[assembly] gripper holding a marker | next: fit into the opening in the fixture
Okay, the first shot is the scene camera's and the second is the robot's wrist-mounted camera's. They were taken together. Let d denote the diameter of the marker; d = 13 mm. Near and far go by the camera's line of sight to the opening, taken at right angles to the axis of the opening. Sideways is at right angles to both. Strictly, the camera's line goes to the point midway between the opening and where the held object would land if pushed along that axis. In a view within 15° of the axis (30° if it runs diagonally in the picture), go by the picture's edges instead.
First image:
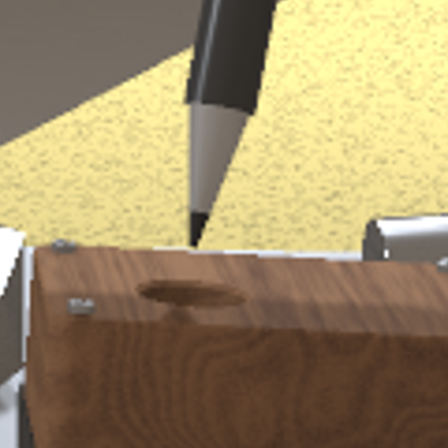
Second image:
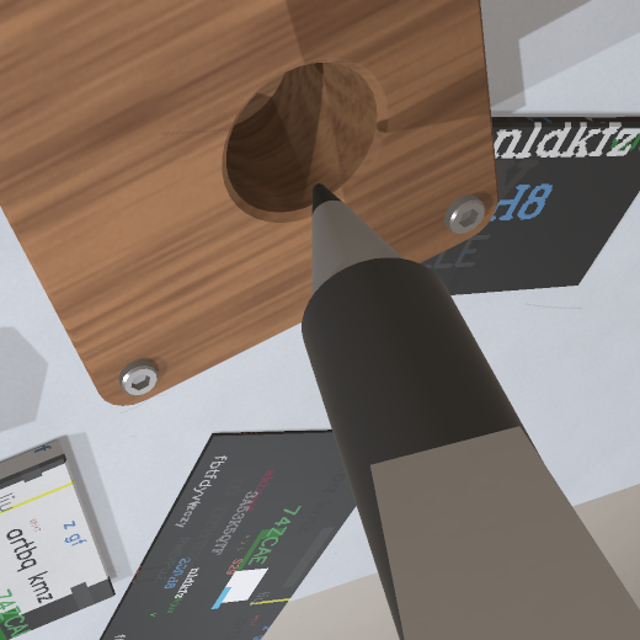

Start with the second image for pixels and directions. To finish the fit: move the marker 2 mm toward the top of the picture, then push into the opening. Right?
Not yet. Tilt the marker's rear end 10° toward the top of the picture and 13° further from the camera, pivoting on its leading end. Then make that move, and slide it straight in.
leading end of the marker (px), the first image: (193, 247)
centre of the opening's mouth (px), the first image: (192, 293)
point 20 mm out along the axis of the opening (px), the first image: (201, 181)
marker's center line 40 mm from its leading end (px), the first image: (235, 23)
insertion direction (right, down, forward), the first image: [-0.07, 0.96, 0.26]
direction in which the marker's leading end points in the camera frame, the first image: [-0.19, 0.98, 0.00]
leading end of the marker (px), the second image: (318, 188)
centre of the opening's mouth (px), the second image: (305, 144)
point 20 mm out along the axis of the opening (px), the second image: (399, 234)
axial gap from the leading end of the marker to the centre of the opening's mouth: 8 mm
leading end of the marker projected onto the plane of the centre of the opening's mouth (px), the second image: (286, 156)
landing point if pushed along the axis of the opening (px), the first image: (189, 289)
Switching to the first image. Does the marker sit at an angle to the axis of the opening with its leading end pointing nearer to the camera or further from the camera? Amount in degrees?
nearer, 15°
